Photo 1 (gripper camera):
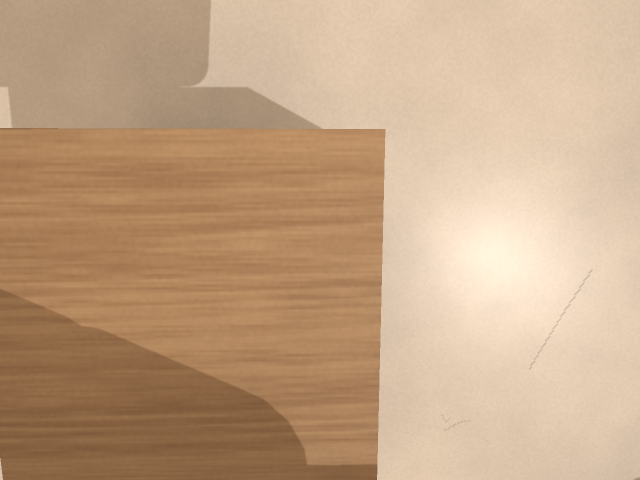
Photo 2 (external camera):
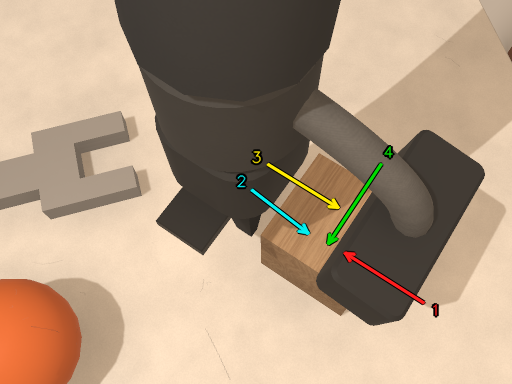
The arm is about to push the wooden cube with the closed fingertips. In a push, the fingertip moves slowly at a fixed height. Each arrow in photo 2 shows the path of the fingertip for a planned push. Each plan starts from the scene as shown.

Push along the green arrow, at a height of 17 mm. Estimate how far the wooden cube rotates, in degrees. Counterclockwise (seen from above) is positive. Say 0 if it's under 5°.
0

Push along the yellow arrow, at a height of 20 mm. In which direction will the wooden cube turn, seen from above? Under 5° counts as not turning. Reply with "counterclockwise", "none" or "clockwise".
clockwise
